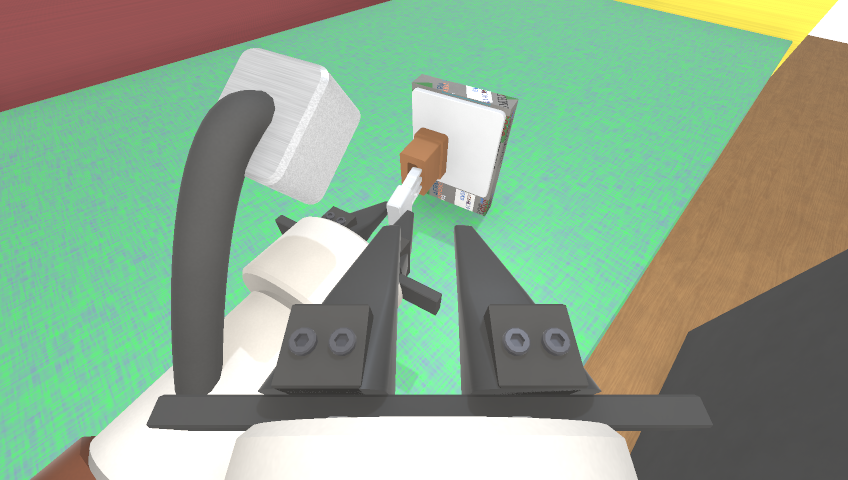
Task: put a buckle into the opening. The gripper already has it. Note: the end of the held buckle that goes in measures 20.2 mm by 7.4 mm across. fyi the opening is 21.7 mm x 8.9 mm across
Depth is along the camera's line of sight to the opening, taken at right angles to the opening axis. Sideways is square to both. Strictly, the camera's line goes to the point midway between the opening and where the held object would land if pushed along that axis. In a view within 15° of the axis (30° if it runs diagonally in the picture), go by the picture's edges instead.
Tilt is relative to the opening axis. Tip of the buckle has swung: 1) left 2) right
1
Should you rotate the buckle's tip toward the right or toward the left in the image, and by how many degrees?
Toward the right, 7°
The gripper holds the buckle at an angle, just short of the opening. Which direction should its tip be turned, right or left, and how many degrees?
Right, 7 degrees
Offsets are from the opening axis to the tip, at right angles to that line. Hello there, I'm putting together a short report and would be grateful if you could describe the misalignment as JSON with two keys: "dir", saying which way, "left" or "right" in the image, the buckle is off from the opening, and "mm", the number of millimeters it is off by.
{"dir": "right", "mm": 3.8}
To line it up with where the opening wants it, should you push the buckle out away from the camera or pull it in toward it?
Push out
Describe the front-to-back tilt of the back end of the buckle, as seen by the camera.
Leaning toward the camera
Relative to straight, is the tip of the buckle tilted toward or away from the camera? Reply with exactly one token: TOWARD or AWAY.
AWAY
